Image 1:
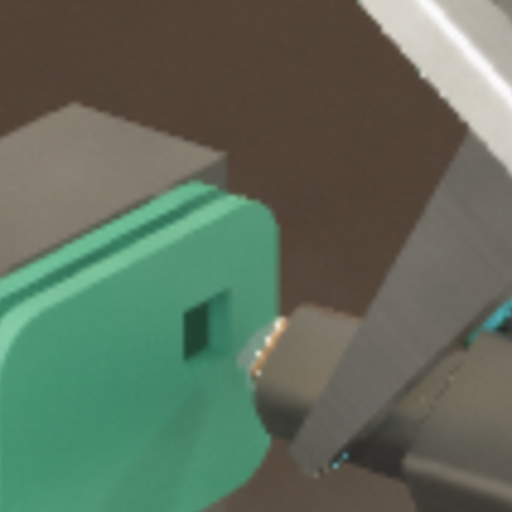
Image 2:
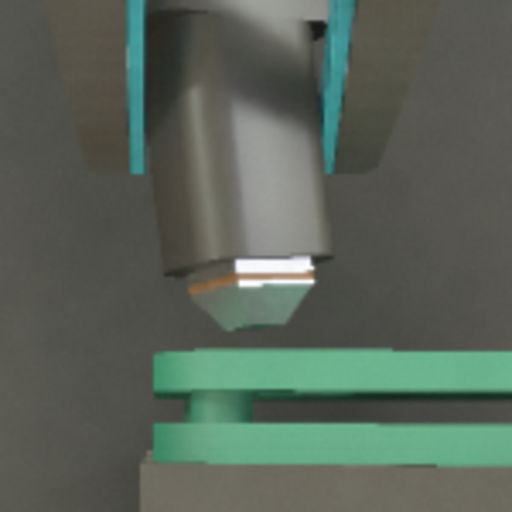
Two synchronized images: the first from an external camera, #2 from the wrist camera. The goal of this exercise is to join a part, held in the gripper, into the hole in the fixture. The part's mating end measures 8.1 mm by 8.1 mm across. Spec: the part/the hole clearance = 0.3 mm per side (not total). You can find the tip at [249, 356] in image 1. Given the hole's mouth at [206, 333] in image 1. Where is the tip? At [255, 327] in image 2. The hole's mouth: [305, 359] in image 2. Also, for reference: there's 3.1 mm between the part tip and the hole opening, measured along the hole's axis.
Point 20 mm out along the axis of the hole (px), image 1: [343, 384]
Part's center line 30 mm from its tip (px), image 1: [472, 428]
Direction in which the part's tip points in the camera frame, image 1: [-0.79, -0.30, 0.53]
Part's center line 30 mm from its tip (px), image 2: [220, 12]
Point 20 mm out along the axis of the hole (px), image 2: [301, 136]
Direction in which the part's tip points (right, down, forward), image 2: [0.09, 0.97, -0.21]
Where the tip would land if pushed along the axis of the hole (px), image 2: [256, 361]
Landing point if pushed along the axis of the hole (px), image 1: [228, 349]
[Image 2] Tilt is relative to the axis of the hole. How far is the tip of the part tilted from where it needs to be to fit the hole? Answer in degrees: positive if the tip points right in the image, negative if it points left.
+6°
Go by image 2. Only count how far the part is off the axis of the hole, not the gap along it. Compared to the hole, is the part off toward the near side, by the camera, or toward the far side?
Toward the far side, 3.3 mm.
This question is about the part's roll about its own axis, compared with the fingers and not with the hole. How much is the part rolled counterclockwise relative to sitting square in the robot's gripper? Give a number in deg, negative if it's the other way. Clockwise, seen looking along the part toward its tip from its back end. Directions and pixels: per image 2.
30
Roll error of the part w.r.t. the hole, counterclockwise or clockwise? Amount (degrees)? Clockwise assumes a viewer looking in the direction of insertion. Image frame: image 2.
Counterclockwise, 30°
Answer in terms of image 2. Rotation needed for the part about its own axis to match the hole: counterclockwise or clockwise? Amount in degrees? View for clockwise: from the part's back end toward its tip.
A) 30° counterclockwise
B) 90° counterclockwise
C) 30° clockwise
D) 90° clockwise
C
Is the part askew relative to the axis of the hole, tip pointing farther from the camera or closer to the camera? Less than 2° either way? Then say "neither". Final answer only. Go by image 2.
neither
